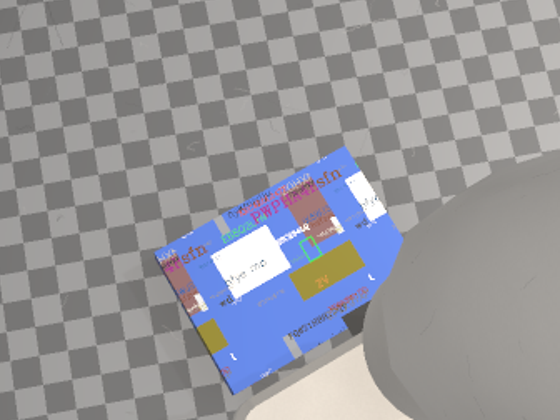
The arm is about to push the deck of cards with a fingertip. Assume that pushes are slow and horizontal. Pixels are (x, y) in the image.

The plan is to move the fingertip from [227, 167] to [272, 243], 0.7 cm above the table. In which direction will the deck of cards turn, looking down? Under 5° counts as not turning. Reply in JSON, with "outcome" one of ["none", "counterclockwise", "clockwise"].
{"outcome": "none"}
